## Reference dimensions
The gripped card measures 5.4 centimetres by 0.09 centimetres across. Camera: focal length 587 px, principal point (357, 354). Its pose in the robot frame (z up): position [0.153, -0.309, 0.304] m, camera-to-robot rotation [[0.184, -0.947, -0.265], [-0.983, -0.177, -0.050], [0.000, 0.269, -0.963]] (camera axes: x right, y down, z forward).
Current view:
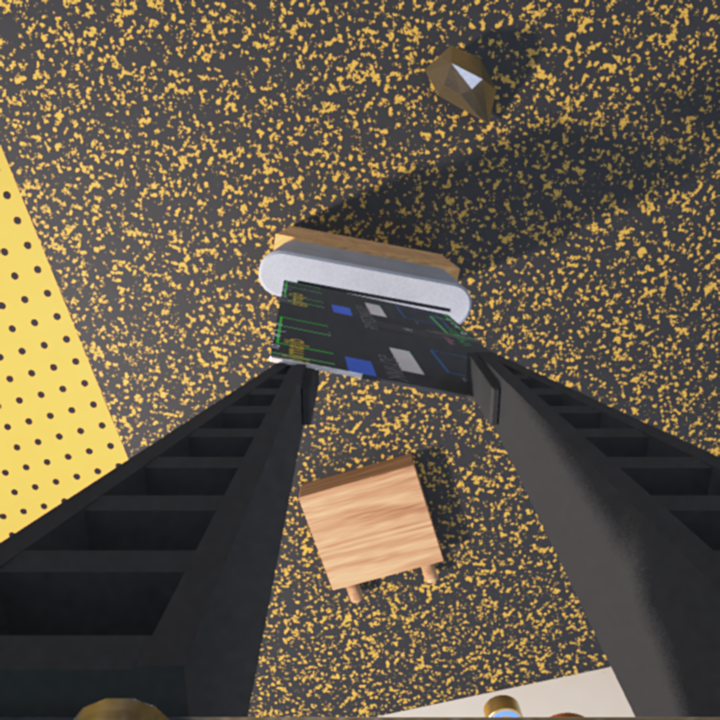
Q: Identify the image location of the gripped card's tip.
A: (367, 298)

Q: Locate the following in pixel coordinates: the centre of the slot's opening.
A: (374, 296)

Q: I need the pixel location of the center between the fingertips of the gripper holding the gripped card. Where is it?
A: (392, 368)

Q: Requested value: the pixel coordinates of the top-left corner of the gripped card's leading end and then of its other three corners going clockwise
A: (288, 280), (443, 313), (443, 316), (287, 283)

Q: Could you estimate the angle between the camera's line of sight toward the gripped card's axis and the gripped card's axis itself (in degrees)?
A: 12°

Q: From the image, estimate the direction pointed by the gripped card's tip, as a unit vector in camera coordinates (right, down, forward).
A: [-0.09, -0.28, 0.96]

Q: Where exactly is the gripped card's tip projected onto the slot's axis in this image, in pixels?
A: (375, 305)

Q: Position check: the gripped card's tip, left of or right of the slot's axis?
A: Left

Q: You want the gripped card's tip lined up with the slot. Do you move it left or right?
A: Right

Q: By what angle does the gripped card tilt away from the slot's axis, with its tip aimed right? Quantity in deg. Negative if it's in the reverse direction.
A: -5

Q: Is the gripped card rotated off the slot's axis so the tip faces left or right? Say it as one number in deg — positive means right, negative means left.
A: -5

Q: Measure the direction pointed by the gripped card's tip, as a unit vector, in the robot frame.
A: [-0.01, 0.09, -1.00]

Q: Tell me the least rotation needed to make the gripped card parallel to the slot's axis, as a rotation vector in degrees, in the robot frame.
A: [-5, -1, 0]

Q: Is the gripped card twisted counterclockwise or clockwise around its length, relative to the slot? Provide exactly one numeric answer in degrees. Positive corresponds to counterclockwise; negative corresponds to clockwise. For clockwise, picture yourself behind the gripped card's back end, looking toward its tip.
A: -2

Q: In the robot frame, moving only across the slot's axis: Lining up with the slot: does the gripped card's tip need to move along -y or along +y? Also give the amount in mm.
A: -y, 3.1 mm

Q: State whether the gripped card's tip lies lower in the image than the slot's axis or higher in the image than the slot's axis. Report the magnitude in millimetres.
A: Higher, 2.1 mm

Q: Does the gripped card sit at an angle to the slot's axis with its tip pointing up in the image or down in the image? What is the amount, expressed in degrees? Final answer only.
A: 0°

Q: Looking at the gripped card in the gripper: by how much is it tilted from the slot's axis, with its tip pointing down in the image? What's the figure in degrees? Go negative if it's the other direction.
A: 0

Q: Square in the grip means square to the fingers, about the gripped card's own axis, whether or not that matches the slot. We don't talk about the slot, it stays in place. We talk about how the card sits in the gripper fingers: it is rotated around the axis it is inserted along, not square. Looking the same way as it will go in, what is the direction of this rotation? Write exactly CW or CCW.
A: CW

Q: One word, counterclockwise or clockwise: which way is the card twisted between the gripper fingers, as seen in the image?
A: clockwise
